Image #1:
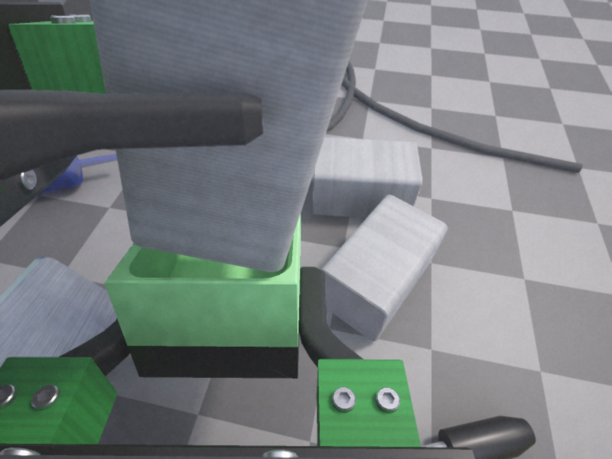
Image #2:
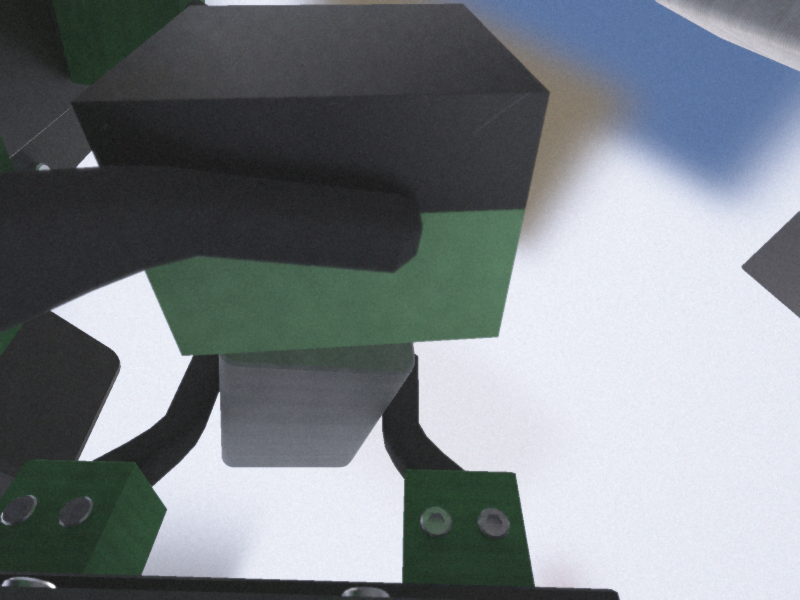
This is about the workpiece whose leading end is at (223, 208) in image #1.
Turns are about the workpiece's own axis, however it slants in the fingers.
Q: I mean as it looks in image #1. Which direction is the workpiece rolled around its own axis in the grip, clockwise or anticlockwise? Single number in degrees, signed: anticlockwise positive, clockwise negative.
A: -6

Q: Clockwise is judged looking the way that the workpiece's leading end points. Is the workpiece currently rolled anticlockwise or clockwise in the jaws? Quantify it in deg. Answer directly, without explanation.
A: 6° clockwise

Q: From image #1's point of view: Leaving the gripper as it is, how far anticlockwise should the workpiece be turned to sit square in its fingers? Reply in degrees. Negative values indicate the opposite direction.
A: 6

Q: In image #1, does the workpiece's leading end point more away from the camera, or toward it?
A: Away
